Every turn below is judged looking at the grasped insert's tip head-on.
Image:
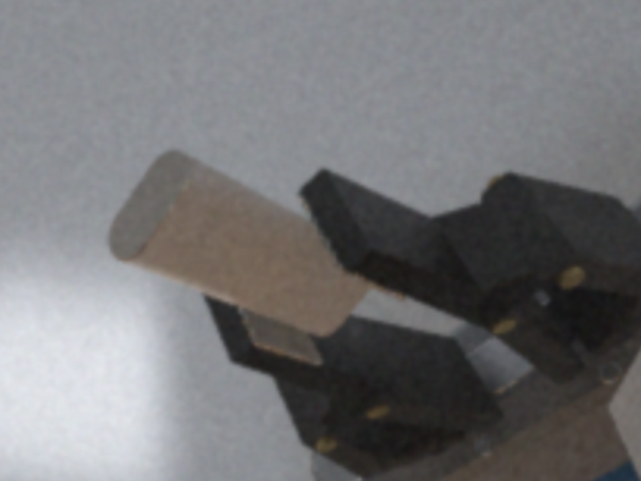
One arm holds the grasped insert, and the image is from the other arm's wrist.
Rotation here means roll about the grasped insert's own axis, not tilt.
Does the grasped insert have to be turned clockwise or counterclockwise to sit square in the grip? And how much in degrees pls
clockwise, 15°
